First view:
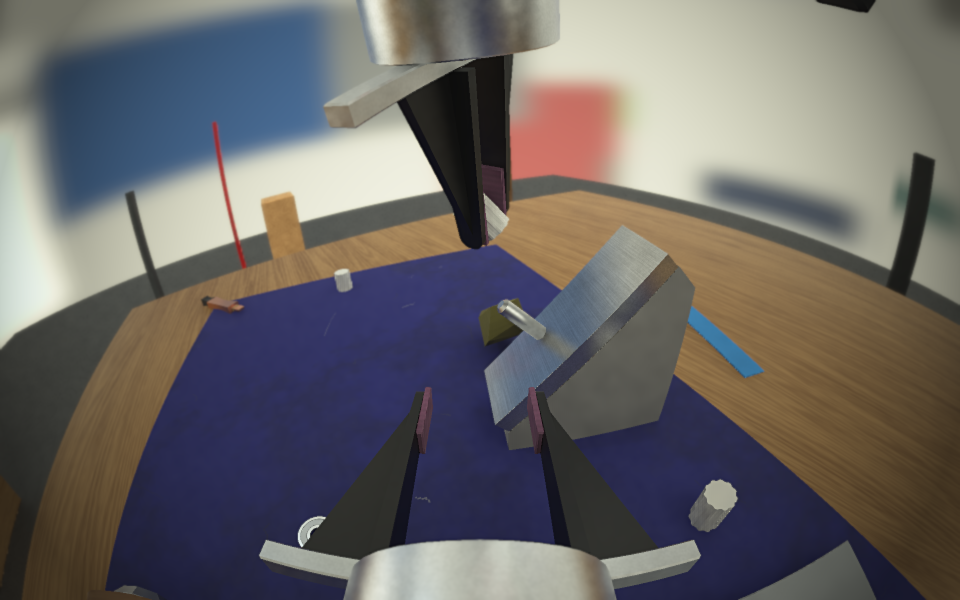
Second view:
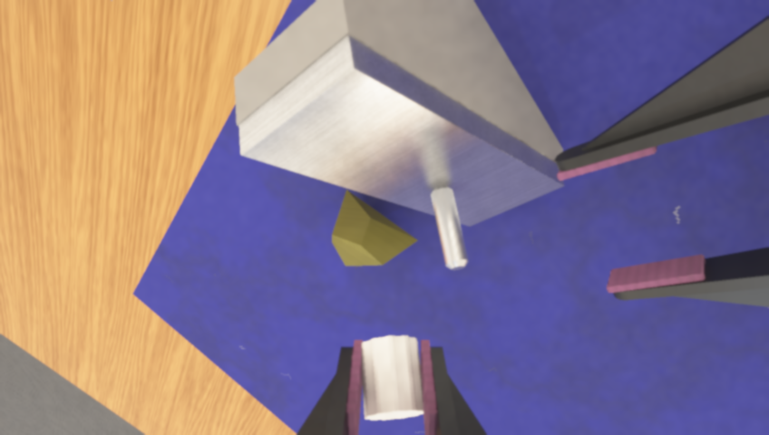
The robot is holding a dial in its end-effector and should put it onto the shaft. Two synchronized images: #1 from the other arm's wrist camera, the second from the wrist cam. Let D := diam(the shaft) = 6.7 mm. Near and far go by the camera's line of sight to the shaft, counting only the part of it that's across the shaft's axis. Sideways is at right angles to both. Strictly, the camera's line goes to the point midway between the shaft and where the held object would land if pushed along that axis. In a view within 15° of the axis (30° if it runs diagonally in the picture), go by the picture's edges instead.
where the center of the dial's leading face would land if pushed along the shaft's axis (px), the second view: (377, 273)
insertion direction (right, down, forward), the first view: [0.76, 0.54, 0.37]
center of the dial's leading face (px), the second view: (388, 343)
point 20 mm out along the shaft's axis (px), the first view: (462, 277)
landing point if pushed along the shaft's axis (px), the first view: (528, 256)
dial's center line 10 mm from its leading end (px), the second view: (392, 384)
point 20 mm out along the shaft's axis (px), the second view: (473, 338)
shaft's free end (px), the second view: (458, 268)
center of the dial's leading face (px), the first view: (495, 230)

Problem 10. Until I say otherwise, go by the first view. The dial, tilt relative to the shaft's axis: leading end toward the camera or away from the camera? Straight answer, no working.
away

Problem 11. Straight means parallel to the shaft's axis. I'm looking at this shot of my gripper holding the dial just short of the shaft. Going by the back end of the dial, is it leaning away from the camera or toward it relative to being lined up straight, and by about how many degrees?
Toward the camera, 2°
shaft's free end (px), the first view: (500, 304)

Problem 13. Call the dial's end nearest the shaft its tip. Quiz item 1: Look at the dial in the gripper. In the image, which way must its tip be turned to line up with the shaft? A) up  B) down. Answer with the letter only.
A

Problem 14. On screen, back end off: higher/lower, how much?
Higher, 6°

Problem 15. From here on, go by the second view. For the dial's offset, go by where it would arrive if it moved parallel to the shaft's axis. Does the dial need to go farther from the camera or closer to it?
Farther from the camera, by 9.8 mm.
